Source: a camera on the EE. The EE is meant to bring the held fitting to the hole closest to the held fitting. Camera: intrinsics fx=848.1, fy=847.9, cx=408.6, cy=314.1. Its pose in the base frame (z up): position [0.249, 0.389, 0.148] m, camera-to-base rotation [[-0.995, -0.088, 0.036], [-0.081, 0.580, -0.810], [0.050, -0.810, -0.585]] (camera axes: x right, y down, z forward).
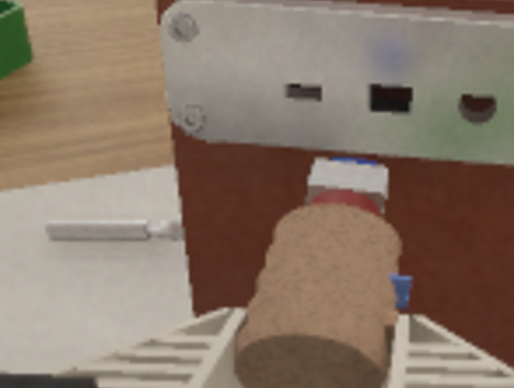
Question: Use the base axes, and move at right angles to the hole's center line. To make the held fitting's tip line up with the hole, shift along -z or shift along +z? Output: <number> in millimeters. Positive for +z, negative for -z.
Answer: 2.8
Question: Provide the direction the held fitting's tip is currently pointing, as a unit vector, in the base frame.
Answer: [0.04, -1.00, -0.05]
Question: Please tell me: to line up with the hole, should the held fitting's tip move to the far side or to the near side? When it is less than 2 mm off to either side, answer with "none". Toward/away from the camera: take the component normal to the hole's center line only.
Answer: near side
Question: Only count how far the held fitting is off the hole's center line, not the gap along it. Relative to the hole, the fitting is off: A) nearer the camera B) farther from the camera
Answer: B
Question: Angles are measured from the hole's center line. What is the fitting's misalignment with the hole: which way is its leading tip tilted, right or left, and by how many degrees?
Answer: Left, 2 degrees
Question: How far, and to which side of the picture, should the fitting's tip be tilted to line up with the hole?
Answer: 2° to the right
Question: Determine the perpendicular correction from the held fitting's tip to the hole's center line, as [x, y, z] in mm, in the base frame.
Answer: [-3.7, 0.0, 2.8]
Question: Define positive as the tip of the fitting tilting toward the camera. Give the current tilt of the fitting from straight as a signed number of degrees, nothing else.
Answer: -3
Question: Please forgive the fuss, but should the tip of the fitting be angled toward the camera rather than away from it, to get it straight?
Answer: Yes
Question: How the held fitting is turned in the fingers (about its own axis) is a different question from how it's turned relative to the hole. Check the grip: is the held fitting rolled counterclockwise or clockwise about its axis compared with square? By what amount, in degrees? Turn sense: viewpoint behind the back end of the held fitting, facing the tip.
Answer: clockwise, 5 deg
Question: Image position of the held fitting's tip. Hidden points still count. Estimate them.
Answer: (354, 168)
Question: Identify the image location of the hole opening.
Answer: (389, 99)
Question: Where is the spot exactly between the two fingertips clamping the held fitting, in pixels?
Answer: (323, 324)
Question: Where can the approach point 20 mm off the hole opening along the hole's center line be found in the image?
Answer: (379, 138)
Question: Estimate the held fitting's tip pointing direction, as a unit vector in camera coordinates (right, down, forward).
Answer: [0.04, -0.55, 0.84]
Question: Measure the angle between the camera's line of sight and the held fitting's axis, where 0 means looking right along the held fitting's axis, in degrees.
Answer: 24 deg
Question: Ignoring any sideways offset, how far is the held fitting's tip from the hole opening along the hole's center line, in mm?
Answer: 27.7 mm
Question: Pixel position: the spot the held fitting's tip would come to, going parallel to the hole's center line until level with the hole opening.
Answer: (371, 110)
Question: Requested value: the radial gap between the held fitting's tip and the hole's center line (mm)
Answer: 4.7 mm
